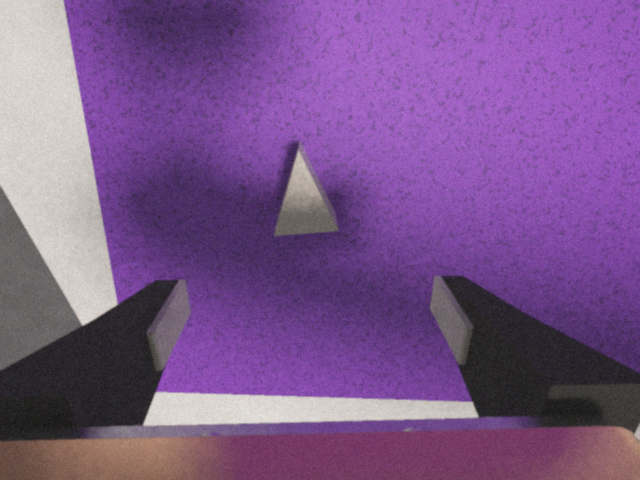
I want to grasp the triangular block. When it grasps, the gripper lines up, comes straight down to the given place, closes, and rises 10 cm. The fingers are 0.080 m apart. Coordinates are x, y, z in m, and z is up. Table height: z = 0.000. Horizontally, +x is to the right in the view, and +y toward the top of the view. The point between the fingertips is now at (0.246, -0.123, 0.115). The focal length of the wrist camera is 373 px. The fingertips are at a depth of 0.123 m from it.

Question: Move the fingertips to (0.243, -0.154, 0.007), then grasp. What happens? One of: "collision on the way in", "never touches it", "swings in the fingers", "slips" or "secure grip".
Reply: never touches it

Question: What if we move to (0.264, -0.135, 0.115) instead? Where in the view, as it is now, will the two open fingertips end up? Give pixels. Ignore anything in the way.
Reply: (245, 324) and (477, 320)

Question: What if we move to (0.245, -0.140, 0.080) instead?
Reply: (215, 285) and (399, 282)
